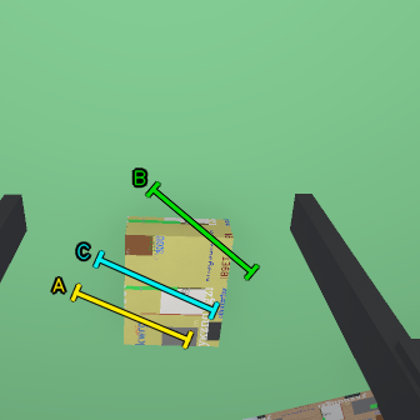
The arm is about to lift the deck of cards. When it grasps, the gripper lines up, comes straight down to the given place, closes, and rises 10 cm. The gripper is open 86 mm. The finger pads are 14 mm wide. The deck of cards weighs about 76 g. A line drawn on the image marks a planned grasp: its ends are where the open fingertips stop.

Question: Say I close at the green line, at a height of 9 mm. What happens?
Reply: It slips out as the fingers close.
